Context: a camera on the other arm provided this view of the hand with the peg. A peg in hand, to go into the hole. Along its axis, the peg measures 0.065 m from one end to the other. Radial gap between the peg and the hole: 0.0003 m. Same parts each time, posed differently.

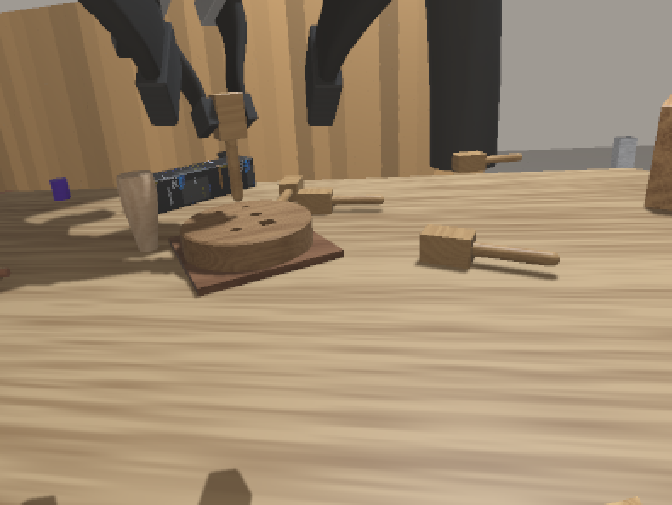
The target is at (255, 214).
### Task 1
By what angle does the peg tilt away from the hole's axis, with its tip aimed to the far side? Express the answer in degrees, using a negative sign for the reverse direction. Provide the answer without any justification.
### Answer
-0.3

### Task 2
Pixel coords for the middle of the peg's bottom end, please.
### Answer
(238, 201)

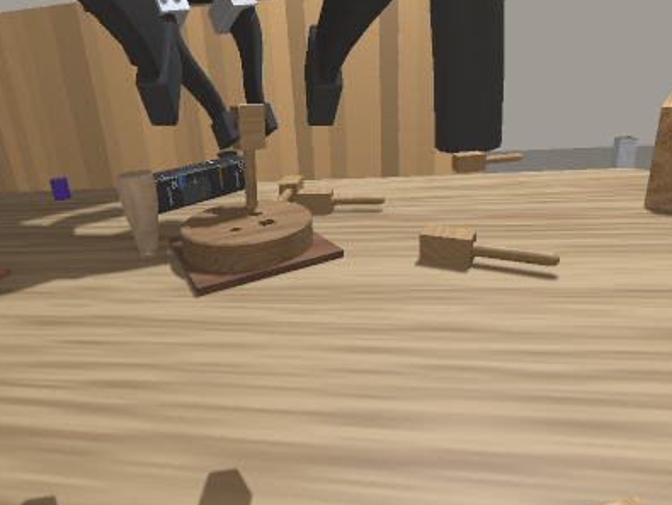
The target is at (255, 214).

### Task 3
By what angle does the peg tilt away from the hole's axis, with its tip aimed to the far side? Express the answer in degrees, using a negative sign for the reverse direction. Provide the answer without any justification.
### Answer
-4.4

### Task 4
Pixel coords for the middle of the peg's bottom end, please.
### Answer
(252, 210)

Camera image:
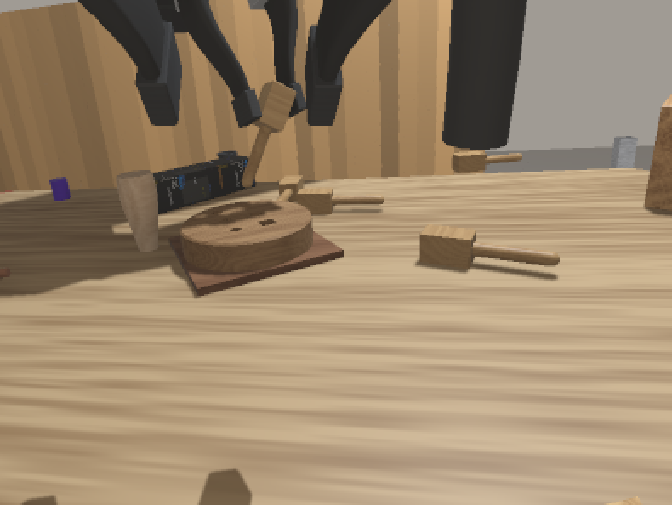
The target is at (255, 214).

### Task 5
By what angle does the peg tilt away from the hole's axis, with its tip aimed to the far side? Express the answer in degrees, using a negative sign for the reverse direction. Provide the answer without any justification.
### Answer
-18.1

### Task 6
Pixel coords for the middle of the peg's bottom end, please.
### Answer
(245, 187)

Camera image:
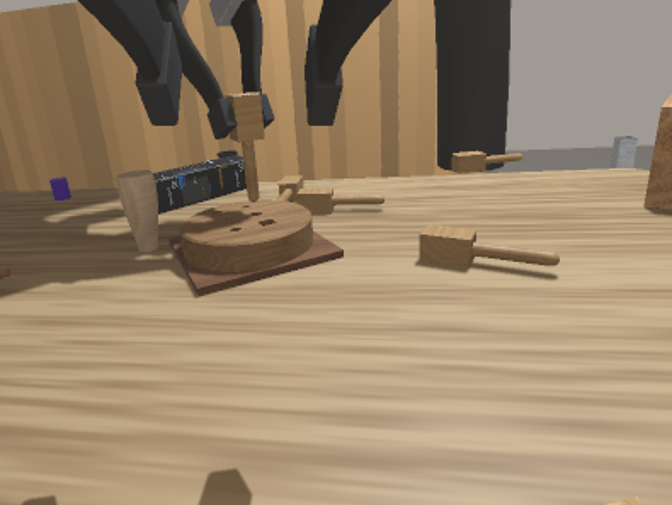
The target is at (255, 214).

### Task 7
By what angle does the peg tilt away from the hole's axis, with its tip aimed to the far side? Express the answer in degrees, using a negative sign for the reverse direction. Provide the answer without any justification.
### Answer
0.0

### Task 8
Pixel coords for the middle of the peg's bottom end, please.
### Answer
(254, 201)

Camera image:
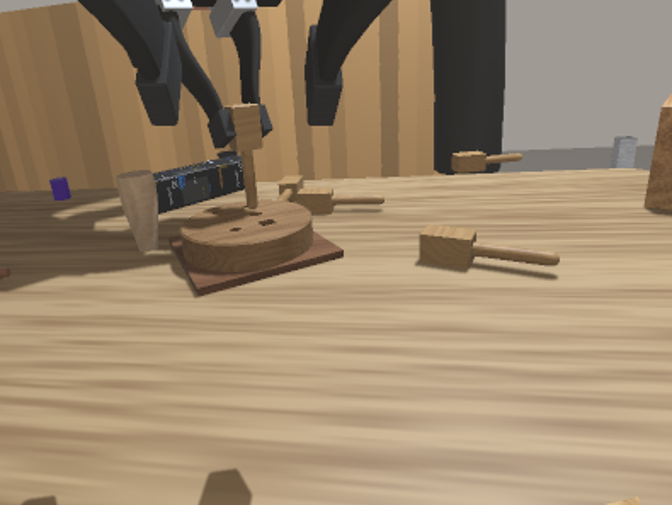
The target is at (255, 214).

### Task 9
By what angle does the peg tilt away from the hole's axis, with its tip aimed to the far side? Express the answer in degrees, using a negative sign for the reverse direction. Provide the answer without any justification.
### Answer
0.0

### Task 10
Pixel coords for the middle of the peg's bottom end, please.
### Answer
(253, 209)

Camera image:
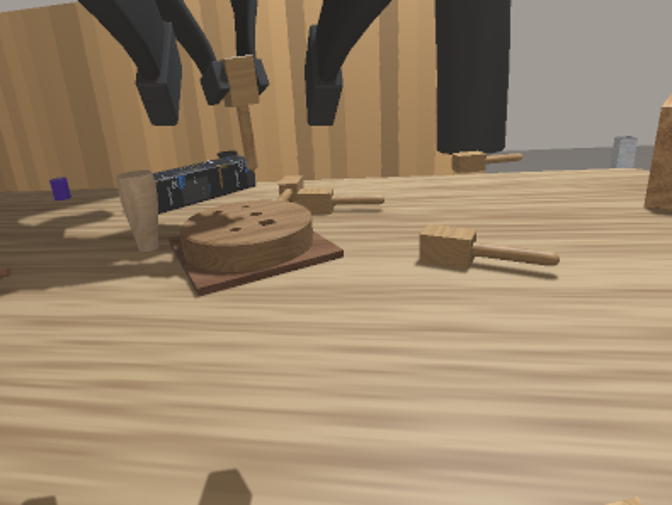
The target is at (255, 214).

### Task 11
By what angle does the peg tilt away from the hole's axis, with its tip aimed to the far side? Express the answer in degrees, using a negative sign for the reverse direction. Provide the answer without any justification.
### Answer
-0.4

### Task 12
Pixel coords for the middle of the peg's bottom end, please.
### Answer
(252, 170)

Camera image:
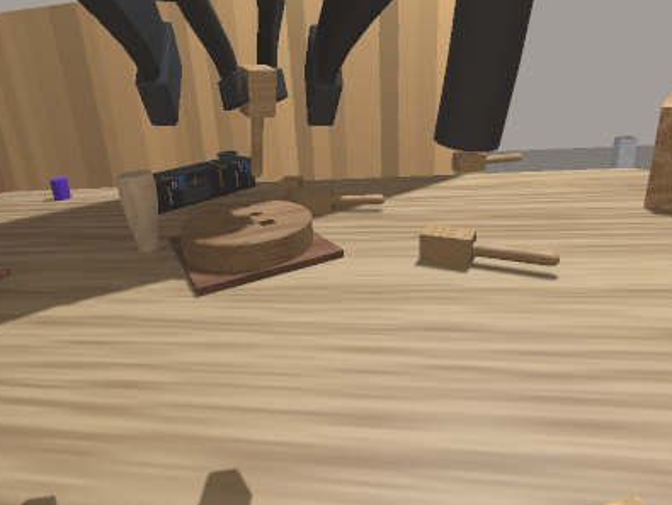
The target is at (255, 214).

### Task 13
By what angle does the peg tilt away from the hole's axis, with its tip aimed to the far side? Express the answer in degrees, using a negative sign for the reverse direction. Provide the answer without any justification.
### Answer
9.1

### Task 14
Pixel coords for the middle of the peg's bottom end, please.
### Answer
(256, 177)

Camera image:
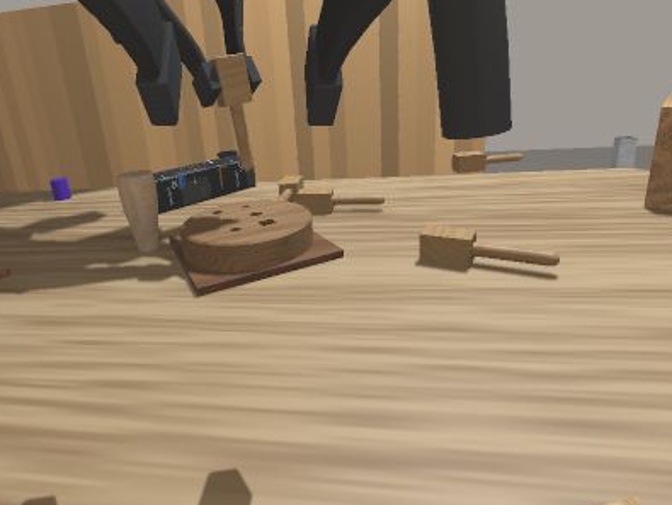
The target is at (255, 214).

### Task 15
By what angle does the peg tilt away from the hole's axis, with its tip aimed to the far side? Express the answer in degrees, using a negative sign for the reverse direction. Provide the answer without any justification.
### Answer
-1.2

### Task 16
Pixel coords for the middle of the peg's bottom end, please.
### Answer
(249, 170)
